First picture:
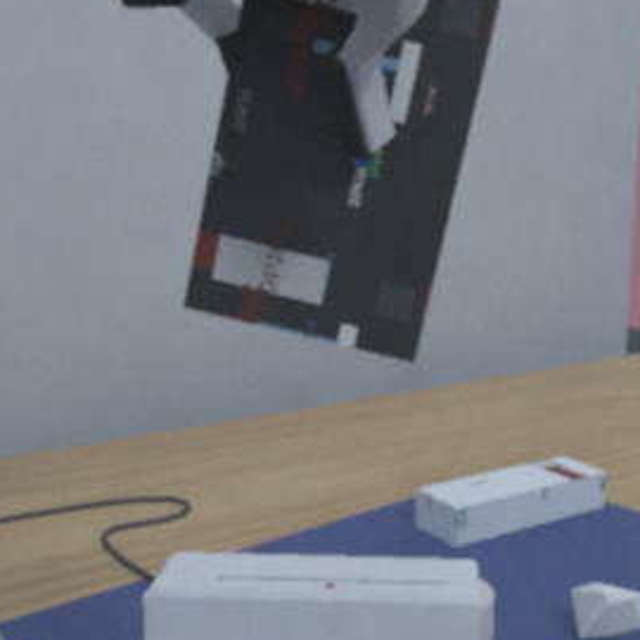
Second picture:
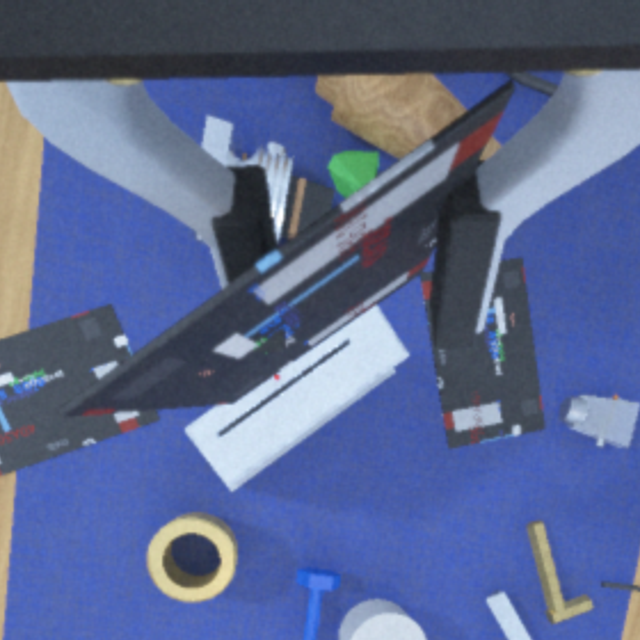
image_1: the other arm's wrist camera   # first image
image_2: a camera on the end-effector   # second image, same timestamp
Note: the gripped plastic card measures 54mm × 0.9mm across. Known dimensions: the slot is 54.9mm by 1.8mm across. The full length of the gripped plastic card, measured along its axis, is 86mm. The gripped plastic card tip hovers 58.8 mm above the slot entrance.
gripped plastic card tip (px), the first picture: [299, 335]
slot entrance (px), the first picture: [332, 579]
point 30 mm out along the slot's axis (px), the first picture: [333, 458]
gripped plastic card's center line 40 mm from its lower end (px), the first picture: [336, 161]
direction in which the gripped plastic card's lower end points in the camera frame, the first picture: [-0.23, 0.96, 0.18]
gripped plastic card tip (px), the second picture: [324, 339]
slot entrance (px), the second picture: [284, 387]
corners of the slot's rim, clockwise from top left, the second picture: [217, 432], [347, 339], [350, 343], [221, 437]
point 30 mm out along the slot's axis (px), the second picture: [289, 375]
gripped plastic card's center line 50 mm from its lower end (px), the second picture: [305, 309]
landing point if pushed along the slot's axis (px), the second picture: [303, 374]
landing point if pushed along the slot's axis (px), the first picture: [298, 578]

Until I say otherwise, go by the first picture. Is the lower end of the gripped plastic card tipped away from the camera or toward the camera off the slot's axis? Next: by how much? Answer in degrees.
away, 2°

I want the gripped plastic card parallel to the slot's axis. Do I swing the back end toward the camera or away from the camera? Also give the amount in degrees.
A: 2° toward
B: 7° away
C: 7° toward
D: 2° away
D

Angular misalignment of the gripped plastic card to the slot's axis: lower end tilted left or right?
left

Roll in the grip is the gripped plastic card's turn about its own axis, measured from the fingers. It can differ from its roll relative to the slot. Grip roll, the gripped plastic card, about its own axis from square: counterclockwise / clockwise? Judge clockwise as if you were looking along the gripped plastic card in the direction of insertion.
counterclockwise

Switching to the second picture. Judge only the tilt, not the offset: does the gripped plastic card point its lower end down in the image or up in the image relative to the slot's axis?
up
